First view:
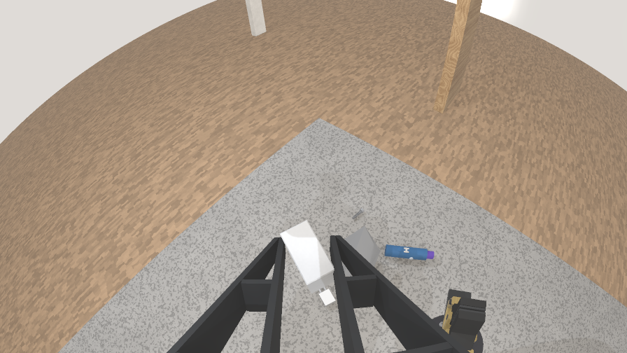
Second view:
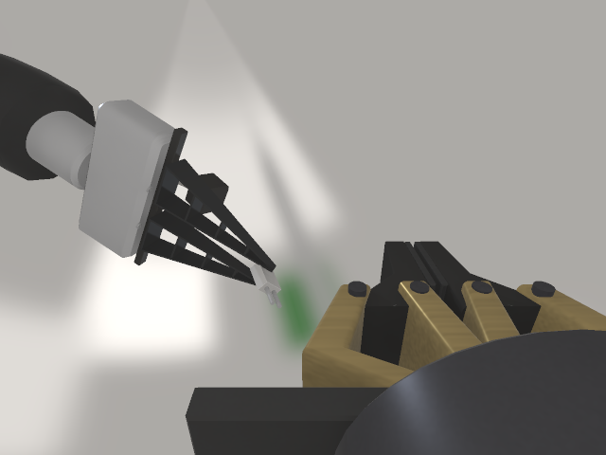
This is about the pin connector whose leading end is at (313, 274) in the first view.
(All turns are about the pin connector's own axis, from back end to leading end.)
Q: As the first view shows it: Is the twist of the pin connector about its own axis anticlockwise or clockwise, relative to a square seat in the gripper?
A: anticlockwise
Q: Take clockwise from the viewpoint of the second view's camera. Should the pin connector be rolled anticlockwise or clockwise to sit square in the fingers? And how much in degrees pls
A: anticlockwise, 26°
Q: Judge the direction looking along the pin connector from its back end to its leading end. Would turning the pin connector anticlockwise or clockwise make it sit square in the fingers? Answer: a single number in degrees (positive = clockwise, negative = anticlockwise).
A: 26
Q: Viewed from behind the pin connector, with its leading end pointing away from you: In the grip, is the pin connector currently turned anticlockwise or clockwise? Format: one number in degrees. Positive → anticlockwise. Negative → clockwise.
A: 26
